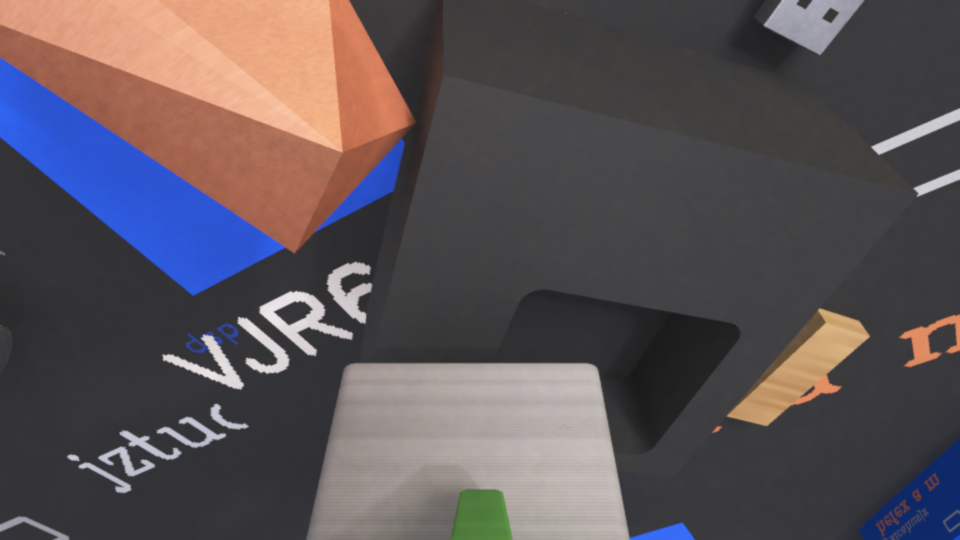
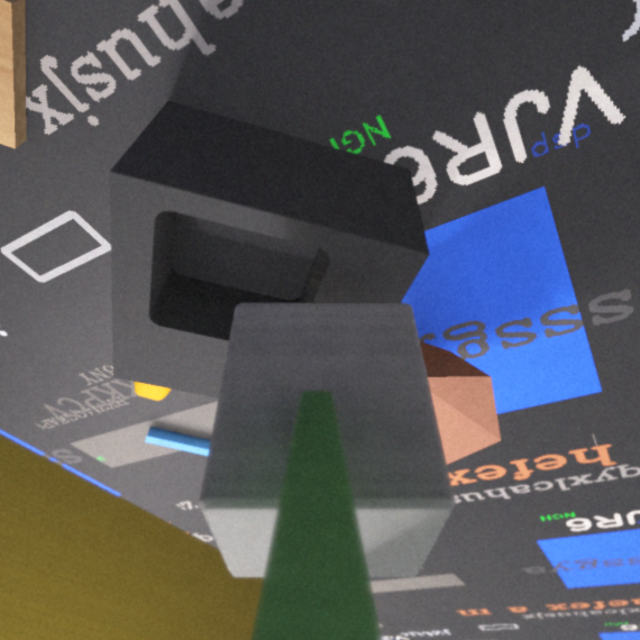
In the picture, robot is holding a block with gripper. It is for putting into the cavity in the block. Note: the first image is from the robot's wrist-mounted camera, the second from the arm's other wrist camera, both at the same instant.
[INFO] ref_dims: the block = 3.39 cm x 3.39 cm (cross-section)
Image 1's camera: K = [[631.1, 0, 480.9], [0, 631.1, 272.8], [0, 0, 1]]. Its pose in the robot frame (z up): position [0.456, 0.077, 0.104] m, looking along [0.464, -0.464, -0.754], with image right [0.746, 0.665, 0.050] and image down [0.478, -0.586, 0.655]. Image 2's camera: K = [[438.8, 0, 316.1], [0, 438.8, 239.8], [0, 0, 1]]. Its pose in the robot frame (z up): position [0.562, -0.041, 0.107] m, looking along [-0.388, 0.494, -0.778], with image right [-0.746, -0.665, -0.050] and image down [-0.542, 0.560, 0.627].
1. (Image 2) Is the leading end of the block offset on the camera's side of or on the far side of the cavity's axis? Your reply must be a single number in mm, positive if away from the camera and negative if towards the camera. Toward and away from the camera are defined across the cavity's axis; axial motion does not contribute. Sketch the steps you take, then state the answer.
Image 2: leading end at (323, 352), cavity at (232, 290)
Image 1: leading end at (472, 435), cavity at (595, 383)
Let g be the gap along the axis, d the offset away from image 2's camera, and s the offset to the right in image 2
s ≈ 22.0 mm
In image 2 it looks 8.1 mm out along the axis: 0.73 g + 0.67 d - 0.1 s = 8.1
In image 1 it looks 3.7 mm out along the axis: 0.79 g - 0.56 d - 0.25 s = 3.7
Solving: g = 12.7 mm, d = 1.5 mm
Answer: 1.5
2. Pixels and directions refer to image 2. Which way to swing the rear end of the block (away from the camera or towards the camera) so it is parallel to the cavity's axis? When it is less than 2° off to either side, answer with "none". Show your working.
Leading end at (323, 352)
10 mm back along its center line: (323, 395)
If it were straight, that would be at (321, 394)
The difference has a component of 0.3 px away from the camera
At about 2.87 px/mm, that's 0.3 / 2.87 = 0.1 mm
Its rear end leans asin(0.1 / 10) = 1° that way, so its leading end points towards the camera
Answer: none
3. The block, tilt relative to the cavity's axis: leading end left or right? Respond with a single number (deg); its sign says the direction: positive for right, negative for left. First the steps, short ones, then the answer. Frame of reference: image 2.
Leading end at (323, 352)
10 mm back along its center line: (323, 395)
If it were straight, that would be at (321, 394)
The difference has a component of 2.6 px right
At about 5.03 px/mm, that's 2.6 / 5.03 = 0.5 mm
Its rear end leans asin(0.5 / 10) = 3° that way, so its leading end points left
Answer: -3
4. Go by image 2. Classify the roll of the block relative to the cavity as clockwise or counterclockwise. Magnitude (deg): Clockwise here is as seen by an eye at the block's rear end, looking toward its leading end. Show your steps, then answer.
Across its leading end, its midline runs from (248, 352) to (397, 352)
Matched to the cavity, that would run from (249, 340) to (392, 364)
So it's rolled about 16° counterclockwise
Answer: counterclockwise, 16°
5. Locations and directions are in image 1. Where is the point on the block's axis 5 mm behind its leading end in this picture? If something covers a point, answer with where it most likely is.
(471, 464)
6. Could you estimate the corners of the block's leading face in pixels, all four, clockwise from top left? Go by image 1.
(350, 363), (591, 363), (569, 493), (376, 493)
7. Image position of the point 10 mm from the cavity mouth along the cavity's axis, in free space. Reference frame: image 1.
(606, 433)
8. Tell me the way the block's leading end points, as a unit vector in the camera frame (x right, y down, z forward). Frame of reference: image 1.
[0.00, -0.64, 0.77]
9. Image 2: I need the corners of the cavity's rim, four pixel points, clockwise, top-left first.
(155, 206), (334, 251), (291, 354), (148, 323)
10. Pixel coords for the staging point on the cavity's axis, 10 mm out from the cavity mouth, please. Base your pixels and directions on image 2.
(223, 324)
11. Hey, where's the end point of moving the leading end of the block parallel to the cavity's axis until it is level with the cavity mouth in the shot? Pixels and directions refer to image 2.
(325, 308)
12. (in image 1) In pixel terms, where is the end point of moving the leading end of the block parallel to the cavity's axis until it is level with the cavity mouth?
(469, 369)
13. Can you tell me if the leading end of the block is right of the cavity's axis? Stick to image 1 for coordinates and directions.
no
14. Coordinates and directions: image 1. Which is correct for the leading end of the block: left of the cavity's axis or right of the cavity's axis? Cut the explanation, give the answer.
left
